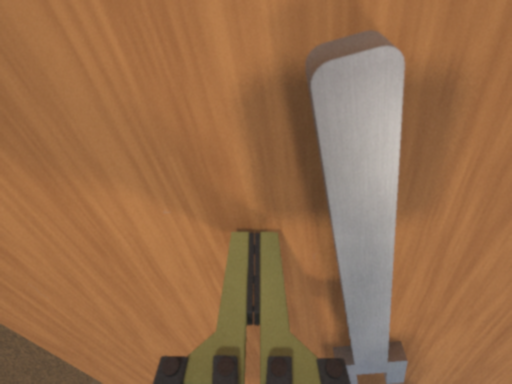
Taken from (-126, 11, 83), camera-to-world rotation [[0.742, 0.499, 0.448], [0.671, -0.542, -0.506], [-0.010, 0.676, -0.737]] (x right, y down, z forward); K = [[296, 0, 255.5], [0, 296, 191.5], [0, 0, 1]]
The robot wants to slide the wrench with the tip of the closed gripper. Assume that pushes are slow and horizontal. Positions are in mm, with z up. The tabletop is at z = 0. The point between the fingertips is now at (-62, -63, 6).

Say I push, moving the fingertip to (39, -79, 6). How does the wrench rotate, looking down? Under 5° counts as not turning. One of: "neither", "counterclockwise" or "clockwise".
neither
